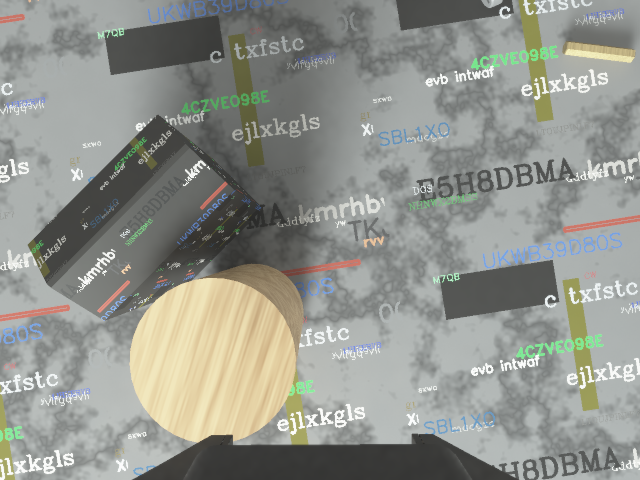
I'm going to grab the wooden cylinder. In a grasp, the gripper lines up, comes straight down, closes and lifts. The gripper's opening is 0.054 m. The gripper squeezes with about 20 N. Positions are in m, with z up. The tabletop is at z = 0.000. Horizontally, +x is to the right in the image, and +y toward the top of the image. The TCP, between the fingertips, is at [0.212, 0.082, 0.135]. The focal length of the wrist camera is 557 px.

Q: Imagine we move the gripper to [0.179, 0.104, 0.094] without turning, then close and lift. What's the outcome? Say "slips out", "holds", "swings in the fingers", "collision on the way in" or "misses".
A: collision on the way in
